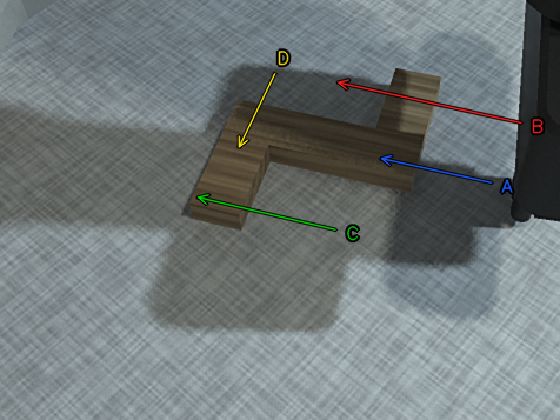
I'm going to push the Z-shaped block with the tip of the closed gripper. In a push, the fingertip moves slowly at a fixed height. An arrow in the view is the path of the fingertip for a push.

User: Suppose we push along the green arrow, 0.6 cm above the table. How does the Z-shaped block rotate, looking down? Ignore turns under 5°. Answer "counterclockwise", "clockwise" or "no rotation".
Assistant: clockwise
